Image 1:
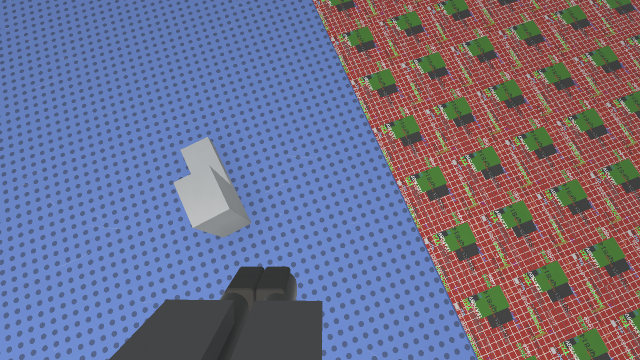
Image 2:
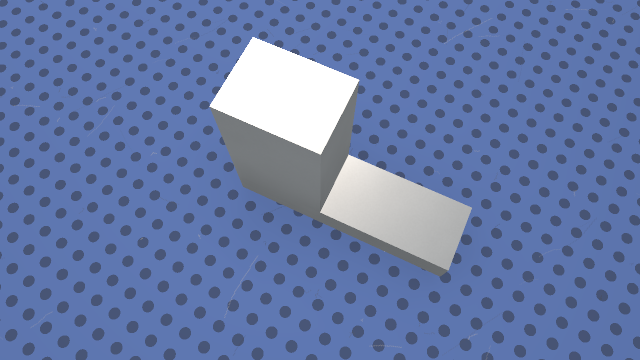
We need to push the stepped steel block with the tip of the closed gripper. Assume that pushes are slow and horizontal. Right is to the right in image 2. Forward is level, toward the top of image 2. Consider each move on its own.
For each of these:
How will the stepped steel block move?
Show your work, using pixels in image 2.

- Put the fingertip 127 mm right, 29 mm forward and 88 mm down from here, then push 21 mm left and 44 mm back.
Center of mass: [315, 159]
Path: [396, 6] to [340, 114]
The push is 69 mm up, and the edge of the base is 15 mm past the center of mass.
Tipping takes table friction over about 0.2, and most tables have more.
Answer: It starts to tip over.

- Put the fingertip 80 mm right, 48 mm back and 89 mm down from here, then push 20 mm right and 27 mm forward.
Center of mass: [315, 159]
Path: [253, 212] to [319, 132]
The push is 67 mm up, and the edge of the base is 15 mm past the center of mass.
Tipping takes table friction over about 0.2, and most tables have more.
Answer: It starts to tip over.
